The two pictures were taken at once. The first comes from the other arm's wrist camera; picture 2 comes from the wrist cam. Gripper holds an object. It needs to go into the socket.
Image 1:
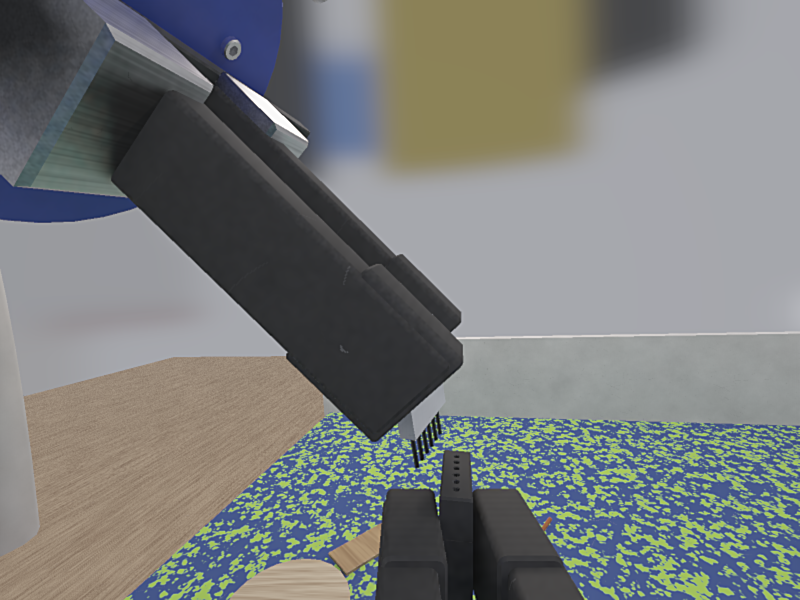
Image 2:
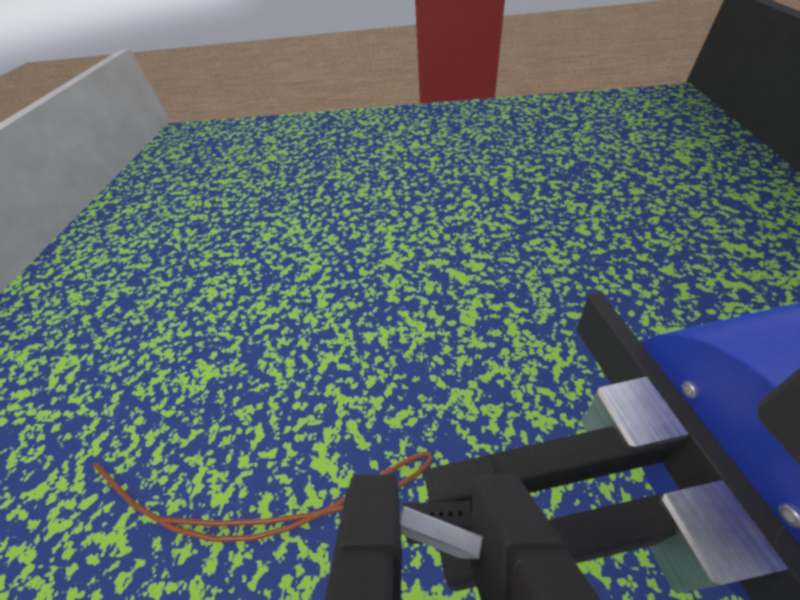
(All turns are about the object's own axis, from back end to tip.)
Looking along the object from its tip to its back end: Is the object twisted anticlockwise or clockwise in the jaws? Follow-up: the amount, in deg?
19 deg anticlockwise

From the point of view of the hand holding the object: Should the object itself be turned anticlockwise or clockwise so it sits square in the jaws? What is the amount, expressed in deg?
19 deg anticlockwise

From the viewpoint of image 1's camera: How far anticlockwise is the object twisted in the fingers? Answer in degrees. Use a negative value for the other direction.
-19

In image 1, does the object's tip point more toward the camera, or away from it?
Away
